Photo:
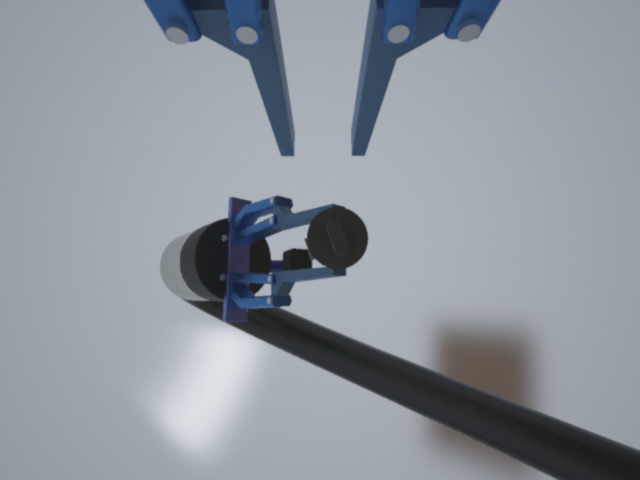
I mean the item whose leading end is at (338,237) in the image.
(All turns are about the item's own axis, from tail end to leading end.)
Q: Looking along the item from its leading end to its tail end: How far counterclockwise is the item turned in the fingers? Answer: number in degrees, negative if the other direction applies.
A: 19.9
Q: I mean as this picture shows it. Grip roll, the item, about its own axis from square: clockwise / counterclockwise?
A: counterclockwise
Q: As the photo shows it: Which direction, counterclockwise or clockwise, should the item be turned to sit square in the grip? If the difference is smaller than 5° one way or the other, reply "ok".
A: clockwise
